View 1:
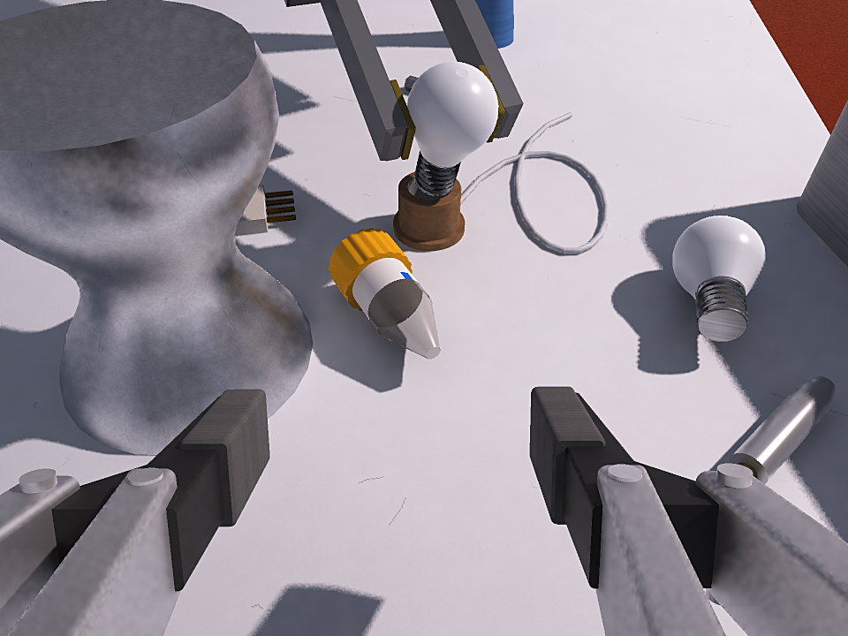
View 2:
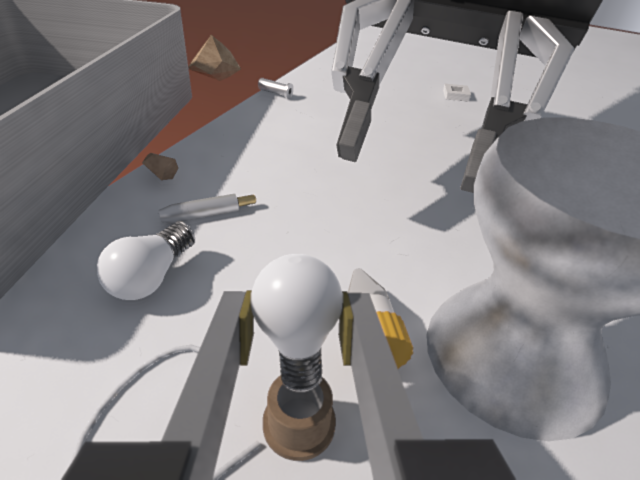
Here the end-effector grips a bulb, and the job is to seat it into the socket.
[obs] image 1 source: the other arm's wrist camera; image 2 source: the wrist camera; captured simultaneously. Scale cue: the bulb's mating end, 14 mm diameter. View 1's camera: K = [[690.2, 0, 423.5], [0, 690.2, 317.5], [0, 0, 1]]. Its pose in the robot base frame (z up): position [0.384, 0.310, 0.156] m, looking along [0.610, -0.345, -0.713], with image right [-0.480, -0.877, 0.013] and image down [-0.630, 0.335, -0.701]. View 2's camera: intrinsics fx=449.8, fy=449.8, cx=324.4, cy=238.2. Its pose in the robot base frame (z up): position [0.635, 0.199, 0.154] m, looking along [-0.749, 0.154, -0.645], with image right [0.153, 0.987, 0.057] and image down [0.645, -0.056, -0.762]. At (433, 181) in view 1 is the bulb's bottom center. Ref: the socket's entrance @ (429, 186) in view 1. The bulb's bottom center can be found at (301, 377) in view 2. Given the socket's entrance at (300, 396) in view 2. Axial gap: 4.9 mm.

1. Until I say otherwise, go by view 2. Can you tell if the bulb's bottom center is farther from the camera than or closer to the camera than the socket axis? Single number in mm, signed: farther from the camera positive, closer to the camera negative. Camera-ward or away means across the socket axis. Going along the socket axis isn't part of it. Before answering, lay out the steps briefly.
View 2: bottom at (301, 377), socket at (300, 396)
View 1: bottom at (433, 181), socket at (429, 186)
Let g be the gap along the axis, d the offset away from view 2's camera, and s the offset to the right in view 2
s ≈ 0.2 mm
In view 2 it looks 6.1 mm out along the axis: 0.51 g + 0.86 d = 6.1
In view 1 it looks 1.8 mm out along the axis: 0.82 g - 0.53 d - 0.21 s = 1.8
Solving: g = 4.9 mm, d = 4.2 mm
=> 4.2
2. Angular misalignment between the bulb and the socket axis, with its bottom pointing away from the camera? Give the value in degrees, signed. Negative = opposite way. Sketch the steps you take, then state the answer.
Bottom at (301, 377)
30 mm back along its center line: (297, 301)
If it were straight, that would be at (304, 318)
The difference has a component of 19.2 px farther from the camera
At about 2.62 px/mm, that's 19.2 / 2.62 = 7.3 mm
Its top leans asin(7.3 / 30) = 14° that way, so its bottom points closer to the camera
=> -14
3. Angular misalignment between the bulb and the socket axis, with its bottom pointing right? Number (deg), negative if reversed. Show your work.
Bottom at (301, 377)
30 mm back along its center line: (297, 301)
If it were straight, that would be at (304, 318)
The difference has a component of 8.0 px left
At about 3.41 px/mm, that's 8.0 / 3.41 = 2.3 mm
Its top leans asin(2.3 / 30) = 4° that way, so its bottom points right
=> 4
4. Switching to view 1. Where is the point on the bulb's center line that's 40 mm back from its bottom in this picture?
(459, 84)
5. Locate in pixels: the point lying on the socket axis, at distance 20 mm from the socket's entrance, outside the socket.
(431, 135)
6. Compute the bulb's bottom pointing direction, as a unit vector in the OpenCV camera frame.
[-0.17, 0.53, 0.83]
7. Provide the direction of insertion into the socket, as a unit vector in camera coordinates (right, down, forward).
[-0.01, 0.70, 0.71]
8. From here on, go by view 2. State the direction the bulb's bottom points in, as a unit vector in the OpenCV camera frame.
[0.02, 0.90, 0.44]
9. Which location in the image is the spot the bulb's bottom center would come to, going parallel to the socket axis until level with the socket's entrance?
(301, 385)
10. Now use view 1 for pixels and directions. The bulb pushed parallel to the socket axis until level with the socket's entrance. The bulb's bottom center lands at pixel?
(433, 193)
